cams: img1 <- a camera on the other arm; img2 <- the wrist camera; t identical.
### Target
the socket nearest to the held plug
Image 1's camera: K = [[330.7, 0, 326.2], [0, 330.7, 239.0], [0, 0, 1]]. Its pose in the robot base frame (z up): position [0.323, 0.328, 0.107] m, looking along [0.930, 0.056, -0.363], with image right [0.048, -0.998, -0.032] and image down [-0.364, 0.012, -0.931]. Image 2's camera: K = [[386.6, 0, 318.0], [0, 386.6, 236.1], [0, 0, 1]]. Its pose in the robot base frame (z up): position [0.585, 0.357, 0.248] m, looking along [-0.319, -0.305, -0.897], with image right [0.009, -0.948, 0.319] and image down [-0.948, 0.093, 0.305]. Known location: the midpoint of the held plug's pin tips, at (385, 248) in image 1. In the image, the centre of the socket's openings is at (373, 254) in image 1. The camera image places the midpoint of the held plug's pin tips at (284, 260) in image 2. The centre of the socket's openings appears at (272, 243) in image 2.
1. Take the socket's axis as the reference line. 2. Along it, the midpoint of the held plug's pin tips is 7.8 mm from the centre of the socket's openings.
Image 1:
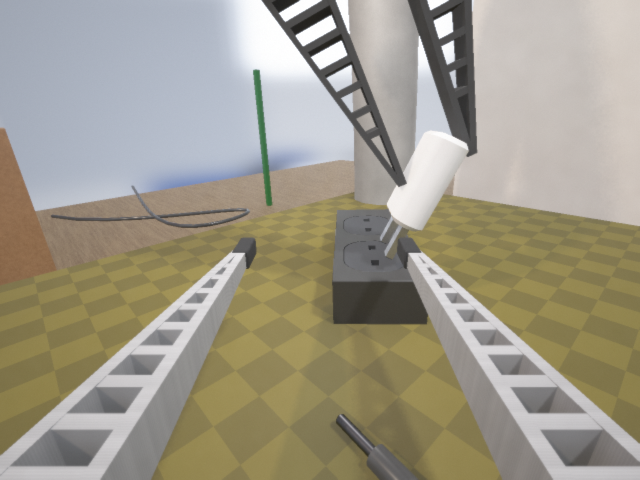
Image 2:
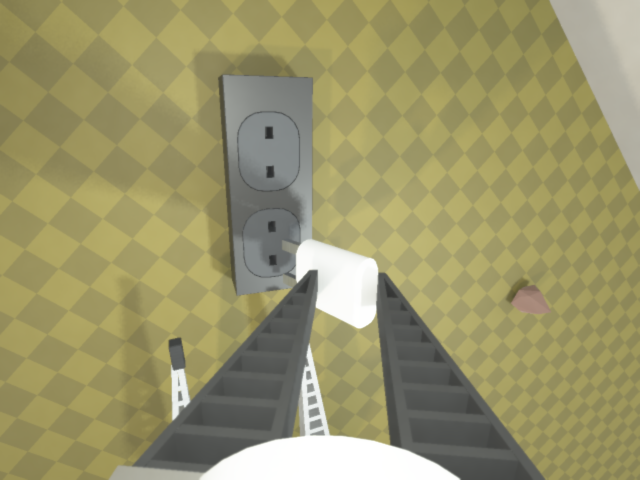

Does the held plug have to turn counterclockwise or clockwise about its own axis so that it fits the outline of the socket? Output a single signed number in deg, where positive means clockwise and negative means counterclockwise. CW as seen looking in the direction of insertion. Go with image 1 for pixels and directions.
0
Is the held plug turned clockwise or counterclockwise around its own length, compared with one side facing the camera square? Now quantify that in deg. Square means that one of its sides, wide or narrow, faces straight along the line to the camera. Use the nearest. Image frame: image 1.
Counterclockwise, 17°
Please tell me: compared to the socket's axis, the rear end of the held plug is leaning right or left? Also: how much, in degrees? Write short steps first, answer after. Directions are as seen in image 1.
Tip at (385, 248)
50 mm back along its center line: (431, 166)
If it were straight, that would be at (388, 157)
The difference has a component of 43.8 px right
At about 2.02 px/mm, that's 43.8 / 2.02 = 21.7 mm
Its rear end leans asin(21.7 / 50) = 26° that way, so its tip points left
=> Right, 26°
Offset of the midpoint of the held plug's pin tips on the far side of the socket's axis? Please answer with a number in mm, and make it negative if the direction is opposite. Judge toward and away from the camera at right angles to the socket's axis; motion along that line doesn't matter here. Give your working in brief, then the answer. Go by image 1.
Image 1: tip at (385, 248), socket at (373, 254)
Image 2: tip at (284, 260), socket at (272, 243)
Let g be the gap along the axis, d the offset away from image 1's camera, and s the offset to the right in image 1
s ≈ 6.5 mm
In image 1 it looks 3.6 mm out along the axis: 0.91 g + 0.41 d - 0.01 s = 3.6
In image 2 it looks 12.8 mm out along the axis: 0.38 g - 0.75 d + 0.54 s = 12.8
Solving: g = 7.8 mm, d = -8.4 mm
=> -8.4
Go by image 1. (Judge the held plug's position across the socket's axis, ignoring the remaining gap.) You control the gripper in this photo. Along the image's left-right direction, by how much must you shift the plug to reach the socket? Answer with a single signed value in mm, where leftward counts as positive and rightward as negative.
+6.5 mm
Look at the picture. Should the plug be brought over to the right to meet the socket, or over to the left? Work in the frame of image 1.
left
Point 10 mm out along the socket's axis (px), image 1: (374, 239)
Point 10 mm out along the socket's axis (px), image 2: (276, 249)
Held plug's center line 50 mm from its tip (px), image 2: (345, 285)
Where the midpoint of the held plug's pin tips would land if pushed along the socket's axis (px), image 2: (281, 256)
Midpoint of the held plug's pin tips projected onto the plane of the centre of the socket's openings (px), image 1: (384, 261)
